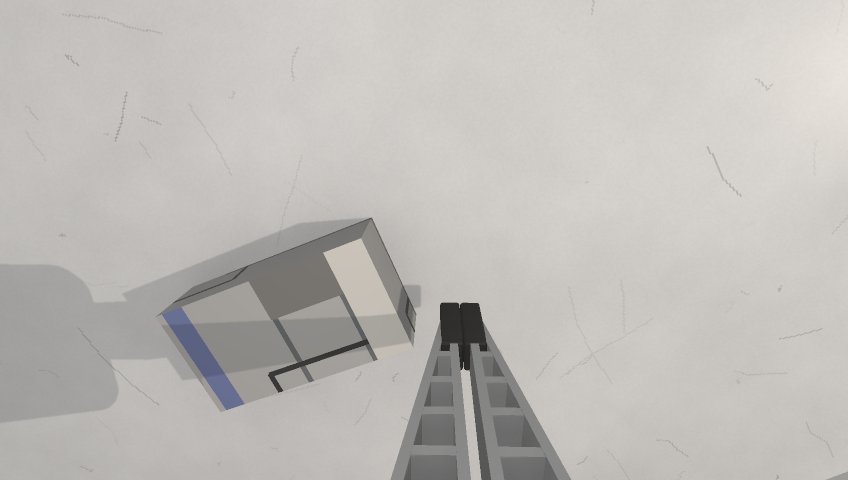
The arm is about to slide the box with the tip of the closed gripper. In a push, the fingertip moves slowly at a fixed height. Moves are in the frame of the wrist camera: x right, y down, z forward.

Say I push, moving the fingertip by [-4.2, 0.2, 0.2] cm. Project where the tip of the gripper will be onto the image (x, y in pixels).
[331, 319]

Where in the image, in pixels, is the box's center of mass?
[295, 315]

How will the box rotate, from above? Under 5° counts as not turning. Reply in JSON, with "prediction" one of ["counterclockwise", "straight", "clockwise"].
{"prediction": "straight"}

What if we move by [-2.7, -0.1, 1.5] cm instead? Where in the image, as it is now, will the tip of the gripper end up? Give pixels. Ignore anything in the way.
[380, 305]

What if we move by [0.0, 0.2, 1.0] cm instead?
[456, 316]

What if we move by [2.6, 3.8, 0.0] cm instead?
[539, 430]

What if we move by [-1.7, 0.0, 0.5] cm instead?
[406, 311]
